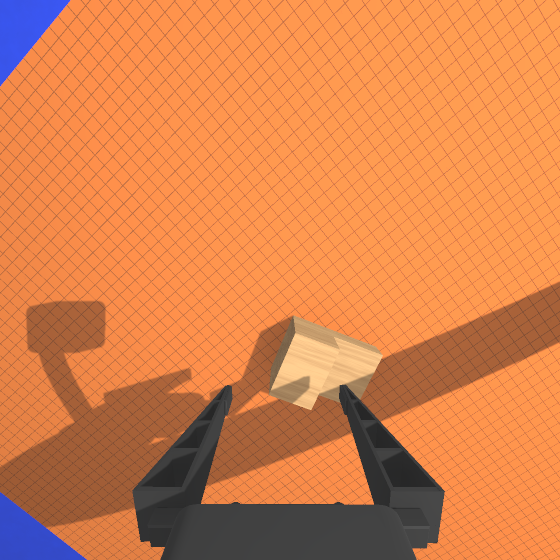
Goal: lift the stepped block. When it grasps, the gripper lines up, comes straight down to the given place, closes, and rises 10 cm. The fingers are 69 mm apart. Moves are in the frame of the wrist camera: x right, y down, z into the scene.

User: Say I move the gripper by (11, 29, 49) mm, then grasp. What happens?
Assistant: It slips out as the fingers close.

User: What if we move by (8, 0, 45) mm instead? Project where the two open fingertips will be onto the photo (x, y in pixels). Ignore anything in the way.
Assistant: (252, 367) and (335, 366)

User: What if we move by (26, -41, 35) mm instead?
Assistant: (273, 320) and (360, 319)
